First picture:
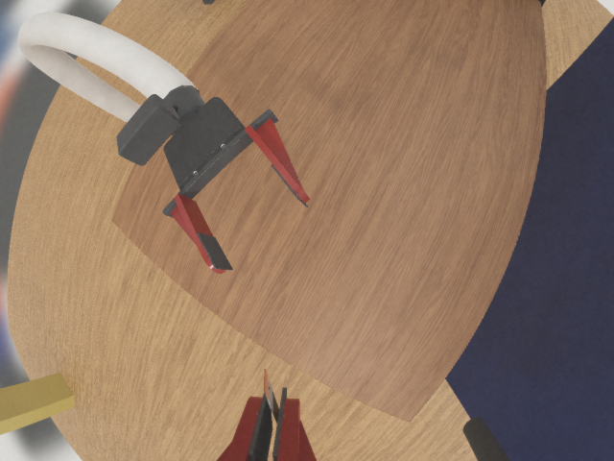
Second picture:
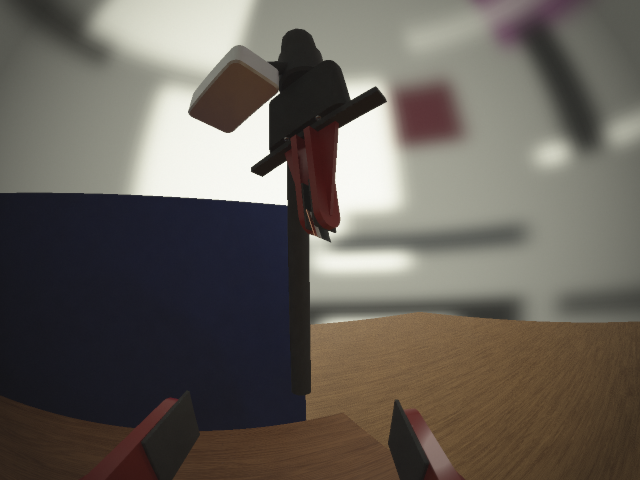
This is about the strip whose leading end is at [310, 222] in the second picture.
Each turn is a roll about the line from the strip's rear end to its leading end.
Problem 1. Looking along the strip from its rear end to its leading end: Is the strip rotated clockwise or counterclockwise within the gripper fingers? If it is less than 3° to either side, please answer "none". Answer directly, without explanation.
Clockwise
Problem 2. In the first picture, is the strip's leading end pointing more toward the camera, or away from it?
Toward
